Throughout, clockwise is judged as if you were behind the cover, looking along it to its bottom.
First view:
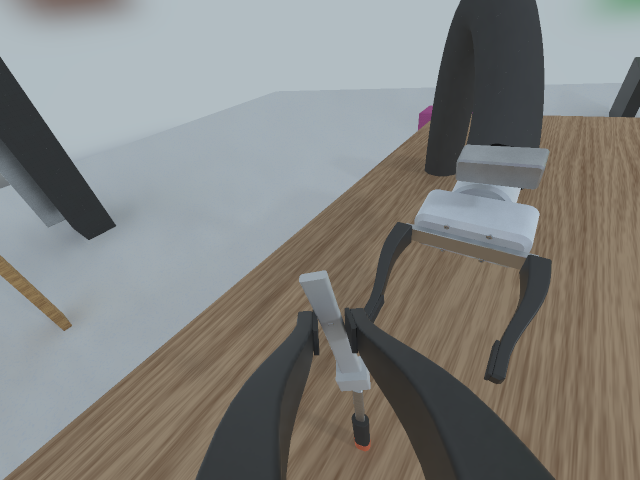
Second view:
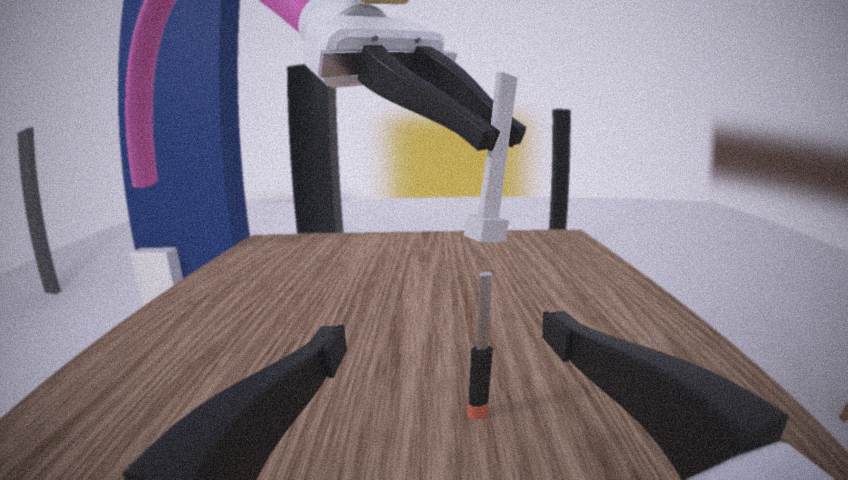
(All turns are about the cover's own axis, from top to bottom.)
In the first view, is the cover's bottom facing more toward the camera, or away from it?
away
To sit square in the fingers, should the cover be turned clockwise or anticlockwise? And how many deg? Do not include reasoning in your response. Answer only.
anticlockwise, 7 degrees
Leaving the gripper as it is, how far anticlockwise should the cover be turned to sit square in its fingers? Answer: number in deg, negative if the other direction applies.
7
